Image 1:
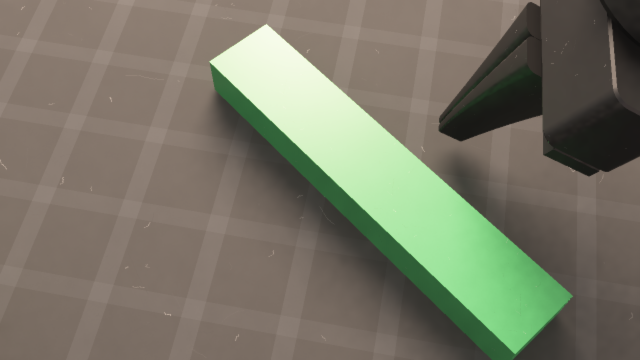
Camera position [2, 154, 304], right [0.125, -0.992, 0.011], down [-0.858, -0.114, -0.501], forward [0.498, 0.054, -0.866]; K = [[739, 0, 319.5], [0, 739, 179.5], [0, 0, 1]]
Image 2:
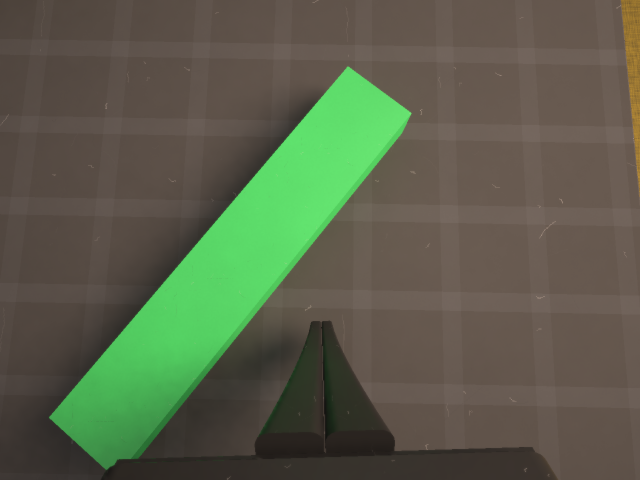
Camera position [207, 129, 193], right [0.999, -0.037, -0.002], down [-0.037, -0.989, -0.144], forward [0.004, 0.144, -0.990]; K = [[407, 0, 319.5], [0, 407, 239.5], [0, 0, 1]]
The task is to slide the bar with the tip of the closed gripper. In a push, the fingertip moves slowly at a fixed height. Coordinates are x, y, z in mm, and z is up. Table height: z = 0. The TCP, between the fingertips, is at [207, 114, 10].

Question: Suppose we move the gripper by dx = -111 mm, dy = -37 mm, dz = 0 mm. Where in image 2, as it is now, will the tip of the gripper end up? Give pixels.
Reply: [63, 431]

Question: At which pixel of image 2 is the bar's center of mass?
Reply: [244, 259]

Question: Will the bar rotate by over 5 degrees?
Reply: Yes.

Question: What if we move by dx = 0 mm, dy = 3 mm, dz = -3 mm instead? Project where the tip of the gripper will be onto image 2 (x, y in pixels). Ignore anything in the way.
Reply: [321, 325]
